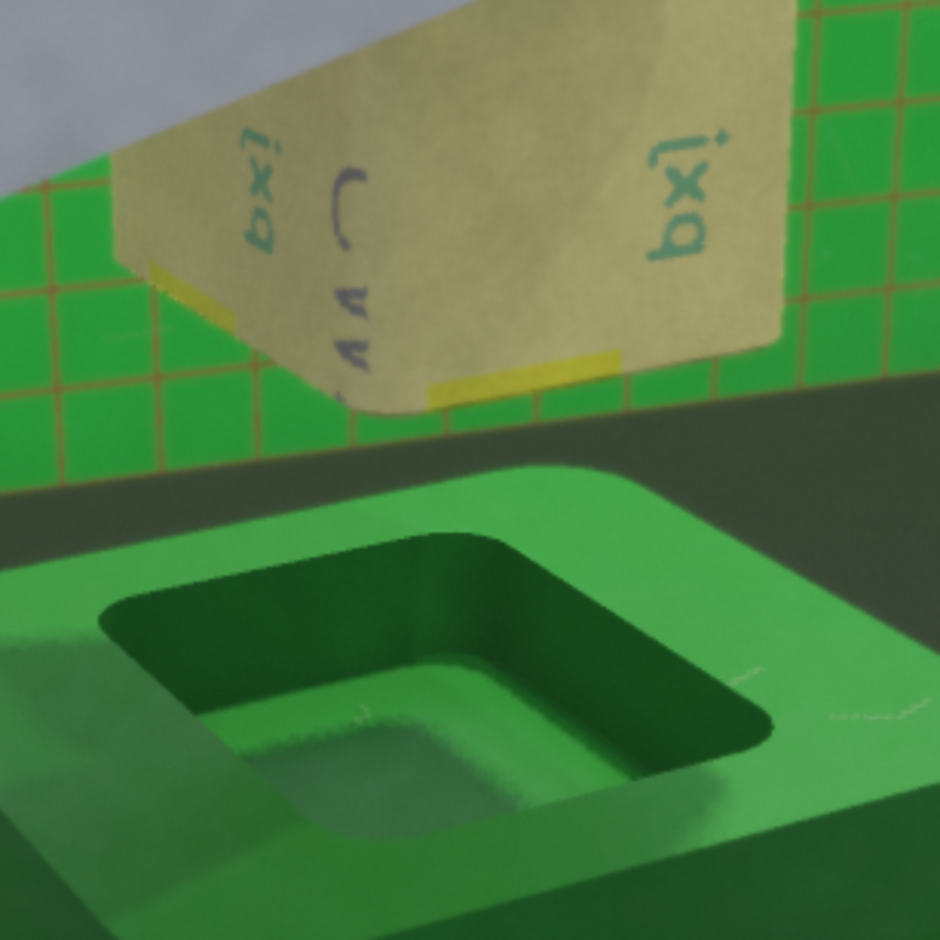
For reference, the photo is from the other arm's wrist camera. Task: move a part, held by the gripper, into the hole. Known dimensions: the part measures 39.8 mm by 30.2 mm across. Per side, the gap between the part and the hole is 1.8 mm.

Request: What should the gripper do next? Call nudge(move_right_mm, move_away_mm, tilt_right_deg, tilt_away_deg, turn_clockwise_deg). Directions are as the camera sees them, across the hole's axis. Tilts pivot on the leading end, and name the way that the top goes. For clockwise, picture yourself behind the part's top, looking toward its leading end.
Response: nudge(-0.9, 1.4, 0, 0, 0)
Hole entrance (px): (420, 668)
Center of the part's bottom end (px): (431, 299)
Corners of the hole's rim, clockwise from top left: (75, 607), (475, 523), (805, 735), (349, 855)
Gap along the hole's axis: 27.2 mm
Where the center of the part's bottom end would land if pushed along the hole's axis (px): (432, 676)
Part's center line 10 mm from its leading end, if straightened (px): (431, 149)
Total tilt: 0°
